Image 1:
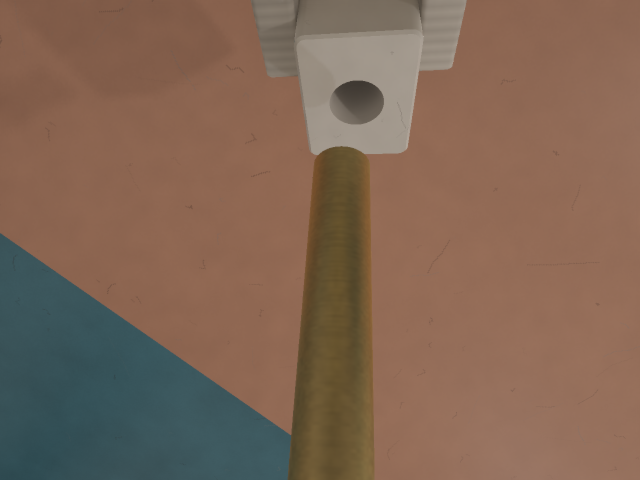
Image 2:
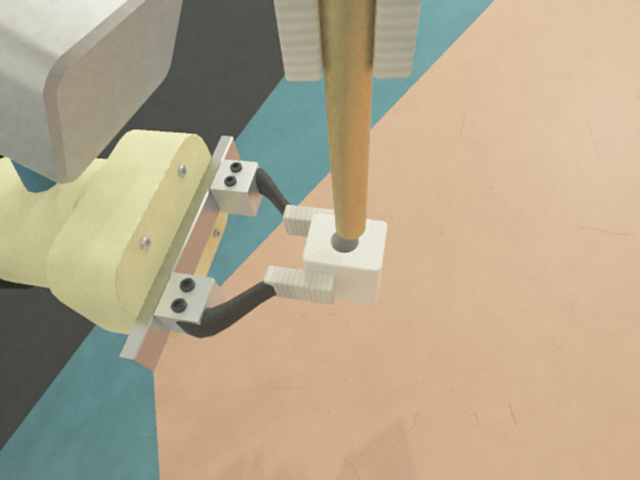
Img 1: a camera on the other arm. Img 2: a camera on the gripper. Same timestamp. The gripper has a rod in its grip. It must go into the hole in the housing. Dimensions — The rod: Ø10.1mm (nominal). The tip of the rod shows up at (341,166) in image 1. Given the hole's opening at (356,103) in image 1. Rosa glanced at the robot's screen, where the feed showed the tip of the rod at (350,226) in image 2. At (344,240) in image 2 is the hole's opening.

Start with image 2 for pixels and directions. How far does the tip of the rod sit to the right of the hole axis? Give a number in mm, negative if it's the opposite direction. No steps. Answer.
2.1

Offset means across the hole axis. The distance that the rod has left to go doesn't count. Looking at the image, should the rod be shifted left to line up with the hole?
Yes

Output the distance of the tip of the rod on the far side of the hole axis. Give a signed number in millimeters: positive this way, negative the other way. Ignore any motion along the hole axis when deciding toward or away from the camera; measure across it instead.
-3.1

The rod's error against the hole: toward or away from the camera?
Toward
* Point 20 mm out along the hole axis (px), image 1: (356,185)
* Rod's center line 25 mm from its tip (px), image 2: (349,175)
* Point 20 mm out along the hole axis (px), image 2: (343,207)
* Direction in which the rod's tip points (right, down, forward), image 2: [0.07, 0.53, 0.84]
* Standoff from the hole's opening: 13.5 mm
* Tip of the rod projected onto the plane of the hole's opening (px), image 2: (350,248)
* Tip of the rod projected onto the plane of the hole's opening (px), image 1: (343,114)
